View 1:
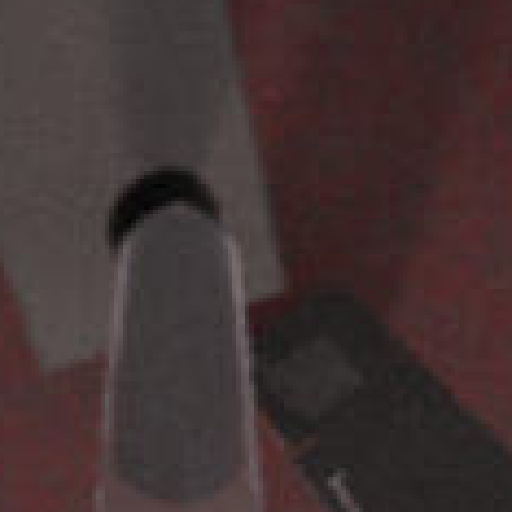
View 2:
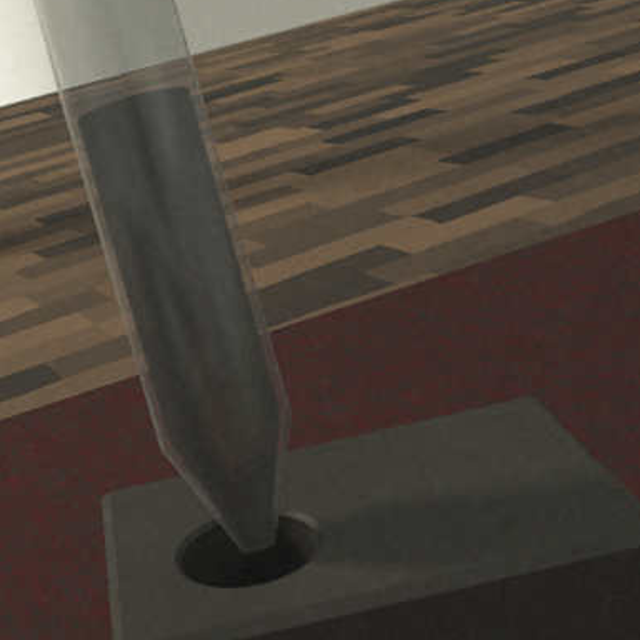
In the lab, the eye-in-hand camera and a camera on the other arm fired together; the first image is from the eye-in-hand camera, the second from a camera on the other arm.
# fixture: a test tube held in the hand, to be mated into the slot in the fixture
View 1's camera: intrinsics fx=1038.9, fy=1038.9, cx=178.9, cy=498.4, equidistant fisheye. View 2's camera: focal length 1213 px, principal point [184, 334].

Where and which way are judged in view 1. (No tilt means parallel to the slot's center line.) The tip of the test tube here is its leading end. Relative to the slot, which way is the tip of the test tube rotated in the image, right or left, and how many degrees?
Right, 15.9 degrees
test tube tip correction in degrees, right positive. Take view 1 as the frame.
-15.9
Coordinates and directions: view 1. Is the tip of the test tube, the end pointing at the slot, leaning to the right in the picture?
Yes
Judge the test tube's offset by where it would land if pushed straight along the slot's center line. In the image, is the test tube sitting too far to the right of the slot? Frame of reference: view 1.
Yes
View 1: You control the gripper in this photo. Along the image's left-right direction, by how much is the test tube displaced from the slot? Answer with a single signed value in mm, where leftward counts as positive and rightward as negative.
-1.9 mm
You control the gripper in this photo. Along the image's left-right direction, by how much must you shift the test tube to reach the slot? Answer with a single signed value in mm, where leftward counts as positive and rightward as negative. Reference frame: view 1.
+1.9 mm
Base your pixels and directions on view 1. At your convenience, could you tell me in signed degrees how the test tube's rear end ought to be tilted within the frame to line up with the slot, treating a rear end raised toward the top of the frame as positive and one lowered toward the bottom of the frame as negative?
+7.2°
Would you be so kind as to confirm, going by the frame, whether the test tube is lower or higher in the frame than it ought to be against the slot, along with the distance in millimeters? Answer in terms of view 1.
Higher, 1.6 mm
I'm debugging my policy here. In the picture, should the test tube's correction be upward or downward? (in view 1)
Downward
